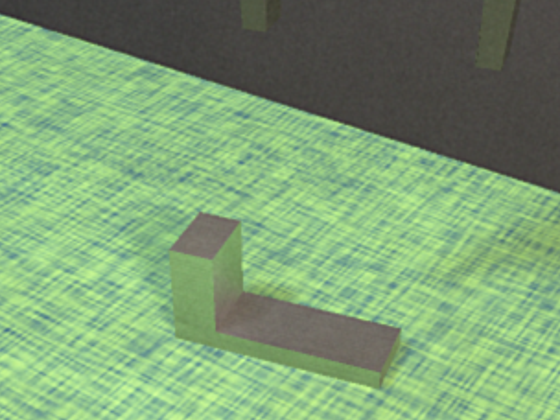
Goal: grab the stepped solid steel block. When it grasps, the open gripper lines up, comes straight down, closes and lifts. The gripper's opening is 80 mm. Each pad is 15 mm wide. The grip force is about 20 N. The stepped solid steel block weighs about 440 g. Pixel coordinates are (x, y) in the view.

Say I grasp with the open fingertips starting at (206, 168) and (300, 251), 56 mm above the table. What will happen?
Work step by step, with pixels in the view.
Way in: clear.
Between the pads: nothing. They close 6 mm short of it.
Answer: The fingers miss it, and close on air.
